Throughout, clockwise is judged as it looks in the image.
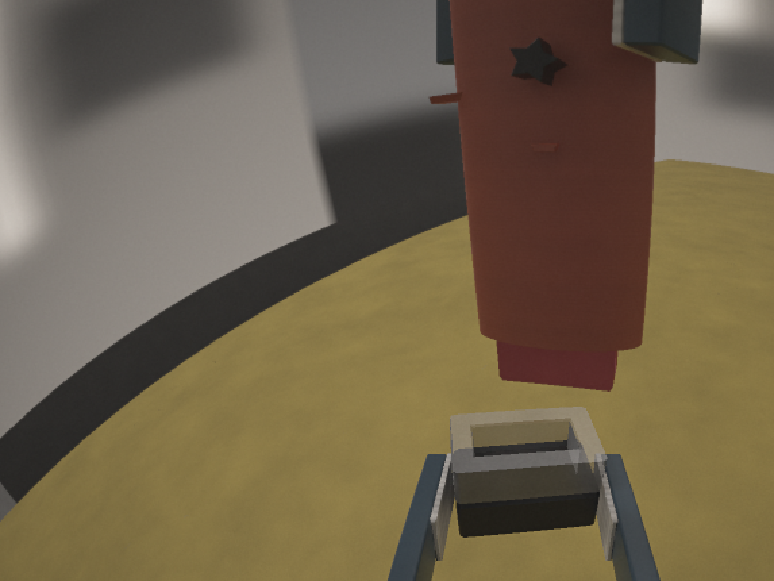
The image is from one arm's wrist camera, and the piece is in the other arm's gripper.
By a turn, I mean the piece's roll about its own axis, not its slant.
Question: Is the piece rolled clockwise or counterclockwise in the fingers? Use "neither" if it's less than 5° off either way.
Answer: counterclockwise
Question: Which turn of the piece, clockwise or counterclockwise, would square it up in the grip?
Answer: clockwise
